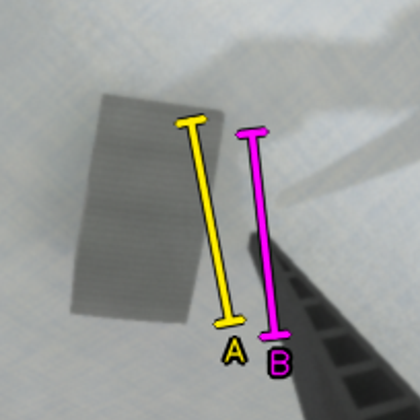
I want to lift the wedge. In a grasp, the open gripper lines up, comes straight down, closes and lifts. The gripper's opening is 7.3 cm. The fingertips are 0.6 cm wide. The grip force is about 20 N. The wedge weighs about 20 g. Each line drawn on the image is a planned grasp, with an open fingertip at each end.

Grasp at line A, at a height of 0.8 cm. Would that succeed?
No
